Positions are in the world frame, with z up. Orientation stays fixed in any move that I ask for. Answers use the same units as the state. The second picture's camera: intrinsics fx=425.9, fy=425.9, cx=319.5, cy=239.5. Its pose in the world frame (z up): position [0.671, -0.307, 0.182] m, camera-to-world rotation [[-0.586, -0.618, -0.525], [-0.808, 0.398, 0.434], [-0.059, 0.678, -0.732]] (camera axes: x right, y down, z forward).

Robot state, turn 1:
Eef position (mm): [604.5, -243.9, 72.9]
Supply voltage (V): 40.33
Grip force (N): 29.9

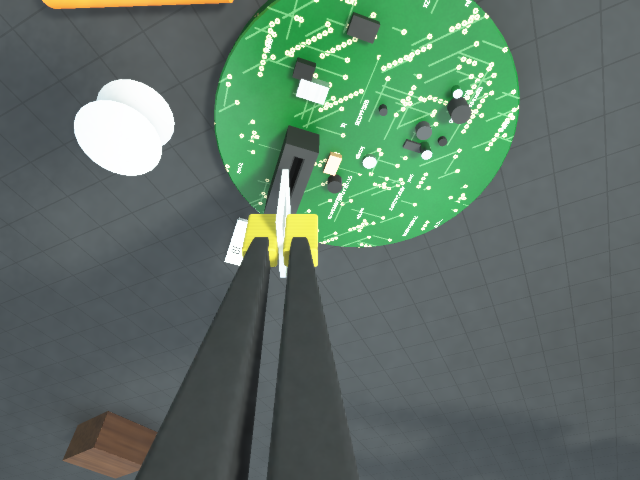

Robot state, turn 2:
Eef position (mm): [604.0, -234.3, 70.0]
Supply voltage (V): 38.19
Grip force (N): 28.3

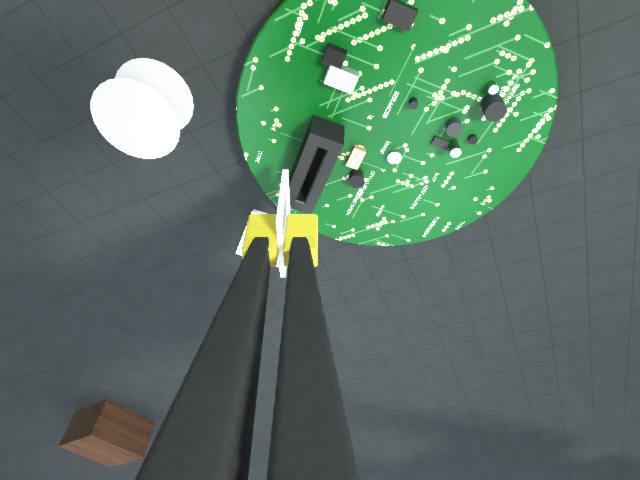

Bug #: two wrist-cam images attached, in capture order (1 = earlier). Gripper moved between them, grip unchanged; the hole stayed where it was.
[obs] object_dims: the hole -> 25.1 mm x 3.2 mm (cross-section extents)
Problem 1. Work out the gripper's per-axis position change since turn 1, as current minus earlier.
[-0.5, 9.6, -2.9]
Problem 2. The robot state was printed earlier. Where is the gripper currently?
[604.0, -234.3, 70.0]
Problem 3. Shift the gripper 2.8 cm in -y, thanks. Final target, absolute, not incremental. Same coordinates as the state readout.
[604.0, -262.3, 70.0]
